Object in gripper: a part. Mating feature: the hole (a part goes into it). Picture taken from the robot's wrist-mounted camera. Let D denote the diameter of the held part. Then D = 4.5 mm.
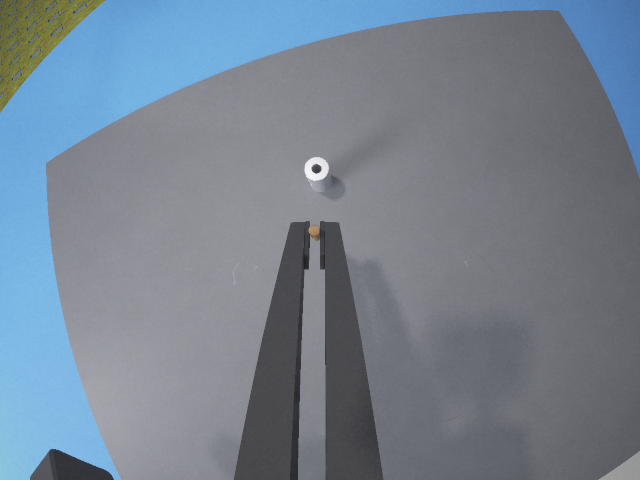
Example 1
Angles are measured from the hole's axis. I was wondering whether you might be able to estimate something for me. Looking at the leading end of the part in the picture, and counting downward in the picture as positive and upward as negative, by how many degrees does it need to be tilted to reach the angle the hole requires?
+2°
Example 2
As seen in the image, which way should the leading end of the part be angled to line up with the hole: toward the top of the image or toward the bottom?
bottom
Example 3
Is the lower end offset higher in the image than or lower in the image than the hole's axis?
Lower
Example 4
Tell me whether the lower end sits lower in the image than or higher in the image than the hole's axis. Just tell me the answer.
Lower
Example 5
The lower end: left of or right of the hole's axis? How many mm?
0 mm
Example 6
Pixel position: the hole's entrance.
(316, 168)
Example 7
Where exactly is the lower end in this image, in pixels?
(316, 236)
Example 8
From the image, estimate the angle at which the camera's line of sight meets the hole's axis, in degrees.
18°
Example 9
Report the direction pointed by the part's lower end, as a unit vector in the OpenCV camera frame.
[0.00, 0.04, 1.00]
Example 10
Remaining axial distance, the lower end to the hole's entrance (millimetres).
1 mm
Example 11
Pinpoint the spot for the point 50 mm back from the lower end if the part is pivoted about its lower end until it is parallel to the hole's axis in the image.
(303, 225)
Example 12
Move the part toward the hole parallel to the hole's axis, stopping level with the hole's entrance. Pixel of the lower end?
(316, 237)
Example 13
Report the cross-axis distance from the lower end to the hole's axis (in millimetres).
39 mm
